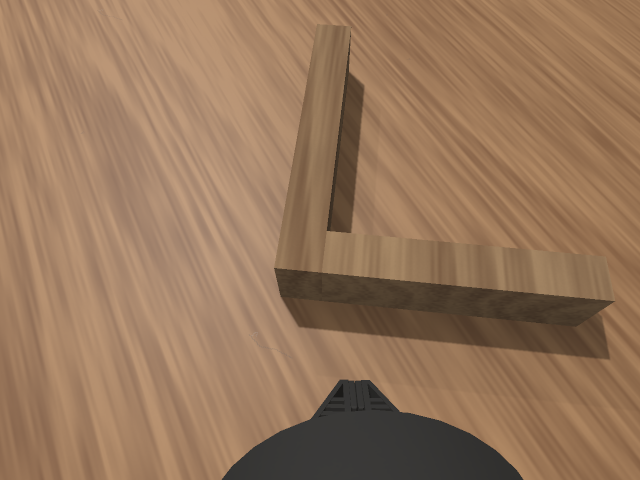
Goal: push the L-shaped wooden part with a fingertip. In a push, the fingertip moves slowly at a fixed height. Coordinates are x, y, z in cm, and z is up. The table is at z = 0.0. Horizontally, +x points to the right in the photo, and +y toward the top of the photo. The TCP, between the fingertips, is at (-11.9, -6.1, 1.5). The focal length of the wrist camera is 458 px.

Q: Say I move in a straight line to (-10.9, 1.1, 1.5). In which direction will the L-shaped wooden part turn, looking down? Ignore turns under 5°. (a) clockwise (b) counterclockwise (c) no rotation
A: c

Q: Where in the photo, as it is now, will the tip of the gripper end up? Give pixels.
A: (370, 226)
